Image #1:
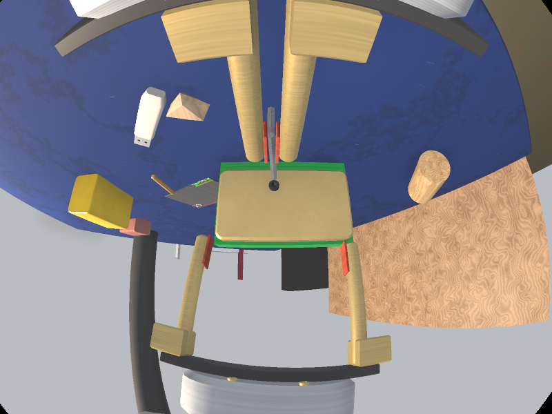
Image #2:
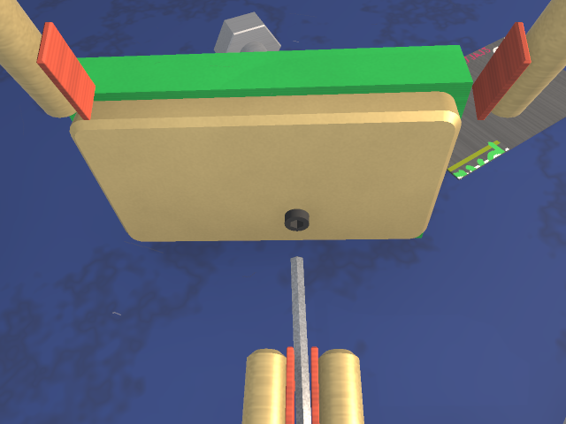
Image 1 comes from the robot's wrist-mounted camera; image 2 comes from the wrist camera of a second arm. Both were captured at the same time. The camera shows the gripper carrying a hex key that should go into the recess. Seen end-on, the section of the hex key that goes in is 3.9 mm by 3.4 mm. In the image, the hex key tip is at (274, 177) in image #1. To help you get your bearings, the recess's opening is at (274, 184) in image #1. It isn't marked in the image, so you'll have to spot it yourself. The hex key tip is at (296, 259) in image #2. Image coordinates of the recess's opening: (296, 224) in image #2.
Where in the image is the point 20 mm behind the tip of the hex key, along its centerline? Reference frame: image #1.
(272, 160)

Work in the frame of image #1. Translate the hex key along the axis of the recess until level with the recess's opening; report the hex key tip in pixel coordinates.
(273, 185)

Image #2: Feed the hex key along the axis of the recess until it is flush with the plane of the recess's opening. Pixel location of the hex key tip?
(297, 223)

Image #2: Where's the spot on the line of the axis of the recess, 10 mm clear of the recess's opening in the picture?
(296, 253)

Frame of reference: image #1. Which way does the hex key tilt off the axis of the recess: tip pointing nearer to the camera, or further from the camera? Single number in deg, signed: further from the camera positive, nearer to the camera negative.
-3

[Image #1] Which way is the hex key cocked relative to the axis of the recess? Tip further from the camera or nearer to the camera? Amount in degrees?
3 degrees nearer

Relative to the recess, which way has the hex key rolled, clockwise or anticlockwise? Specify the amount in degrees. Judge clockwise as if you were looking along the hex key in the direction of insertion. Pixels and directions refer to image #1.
Can't tell exactly from this view: probably between 15 degrees clockwise and 15 degrees anticlockwise. A closer look or another angle would help.

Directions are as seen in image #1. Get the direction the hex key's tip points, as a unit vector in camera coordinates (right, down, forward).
[0.04, 0.37, 0.93]

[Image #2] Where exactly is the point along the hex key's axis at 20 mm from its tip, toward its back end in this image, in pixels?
(299, 329)

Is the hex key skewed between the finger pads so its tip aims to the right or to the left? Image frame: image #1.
right

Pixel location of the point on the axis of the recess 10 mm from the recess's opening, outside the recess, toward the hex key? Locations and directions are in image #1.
(274, 178)

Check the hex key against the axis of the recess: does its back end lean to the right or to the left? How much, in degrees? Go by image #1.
2 degrees left

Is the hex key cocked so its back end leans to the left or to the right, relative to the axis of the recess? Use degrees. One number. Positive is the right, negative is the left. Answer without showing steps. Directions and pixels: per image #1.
-2
